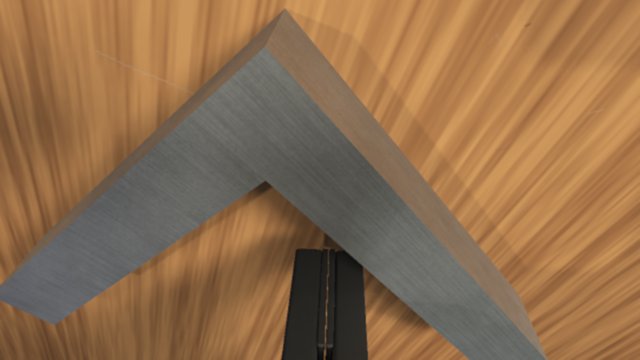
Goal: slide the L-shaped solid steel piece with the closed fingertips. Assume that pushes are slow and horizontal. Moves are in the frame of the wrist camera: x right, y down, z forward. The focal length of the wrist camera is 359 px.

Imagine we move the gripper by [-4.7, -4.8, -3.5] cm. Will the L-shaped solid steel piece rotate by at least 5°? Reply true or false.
false
